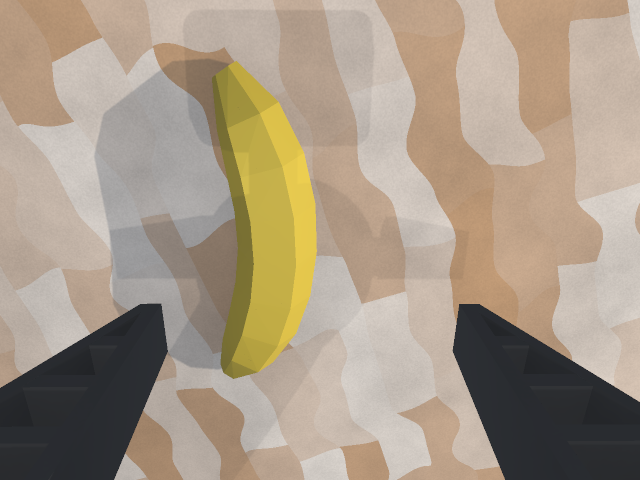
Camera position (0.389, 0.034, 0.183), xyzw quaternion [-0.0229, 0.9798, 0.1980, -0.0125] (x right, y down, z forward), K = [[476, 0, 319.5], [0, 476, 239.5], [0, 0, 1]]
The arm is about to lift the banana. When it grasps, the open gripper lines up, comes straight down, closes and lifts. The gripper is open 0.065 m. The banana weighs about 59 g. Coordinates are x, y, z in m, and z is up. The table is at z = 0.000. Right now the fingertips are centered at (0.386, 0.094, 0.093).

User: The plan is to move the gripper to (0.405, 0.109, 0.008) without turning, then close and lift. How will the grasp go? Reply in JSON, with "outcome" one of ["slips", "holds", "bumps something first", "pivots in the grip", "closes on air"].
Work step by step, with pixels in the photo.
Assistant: Open fingertips: (180, 240) and (343, 240)
Their height above the table: 0.008 m
Way in: clear.
The fingers overlap it by 0.019 m from their tips.
Width at the pads: 0.031 m
Once gripped, the pads press on it head-on.
Weight: about 59 g
Center of mass: (265, 248), 0.005 m horizontally from the middle of where it's gripped
The pads can hold that.
Answer: {"outcome": "holds"}

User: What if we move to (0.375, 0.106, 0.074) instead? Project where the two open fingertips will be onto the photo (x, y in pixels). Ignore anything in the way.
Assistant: (229, 329) and (470, 329)
